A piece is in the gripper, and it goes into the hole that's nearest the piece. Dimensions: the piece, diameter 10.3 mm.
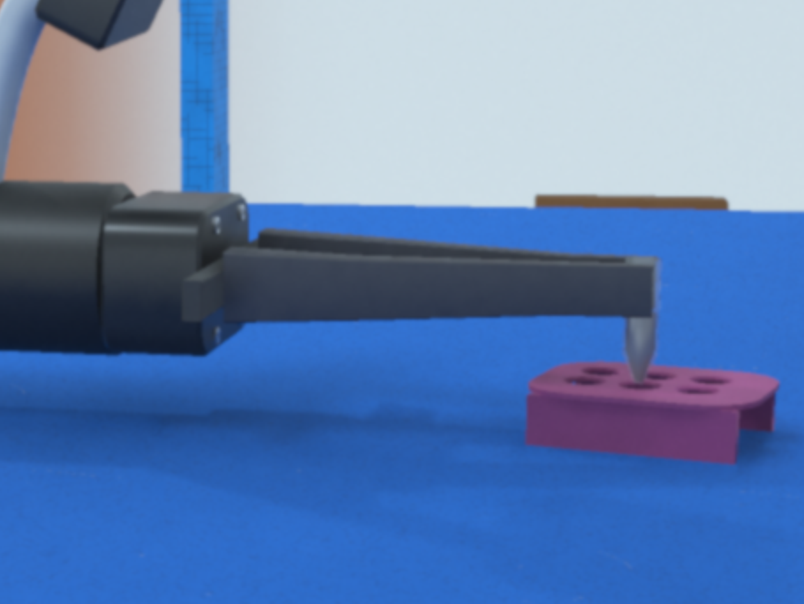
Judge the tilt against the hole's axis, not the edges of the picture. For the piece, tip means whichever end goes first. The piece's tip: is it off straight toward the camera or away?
Toward, by 14°.

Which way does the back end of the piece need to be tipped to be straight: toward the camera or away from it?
The back end needs to be tipped toward the camera.
